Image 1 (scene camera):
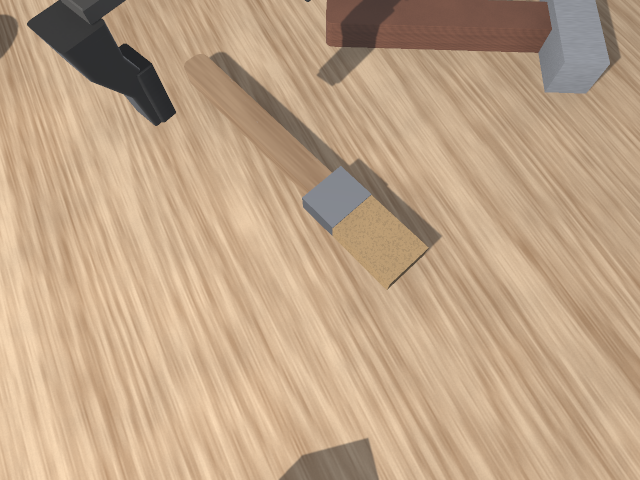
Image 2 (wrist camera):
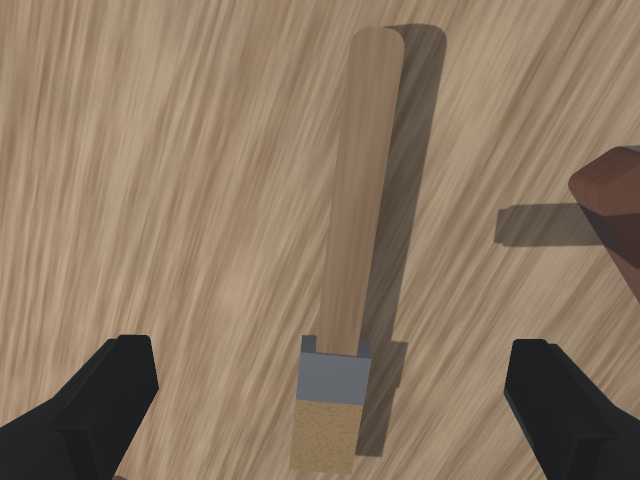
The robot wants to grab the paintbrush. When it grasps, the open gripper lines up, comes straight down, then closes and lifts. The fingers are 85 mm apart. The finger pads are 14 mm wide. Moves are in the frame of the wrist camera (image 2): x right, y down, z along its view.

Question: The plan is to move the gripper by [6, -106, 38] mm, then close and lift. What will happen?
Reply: A finger catches its edge, and pushes it aside.

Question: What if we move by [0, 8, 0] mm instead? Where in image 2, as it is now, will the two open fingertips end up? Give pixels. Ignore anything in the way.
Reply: [155, 397] and [507, 402]

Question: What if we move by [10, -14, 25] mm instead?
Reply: [218, 293] and [504, 295]

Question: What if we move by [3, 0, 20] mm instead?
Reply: [192, 343] and [489, 347]

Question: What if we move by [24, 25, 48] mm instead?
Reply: [272, 396] and [517, 399]

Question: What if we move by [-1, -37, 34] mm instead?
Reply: [190, 217] and [459, 218]

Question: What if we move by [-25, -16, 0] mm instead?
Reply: [52, 298] and [401, 301]

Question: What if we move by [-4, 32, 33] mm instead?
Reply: [180, 434] and [450, 438]
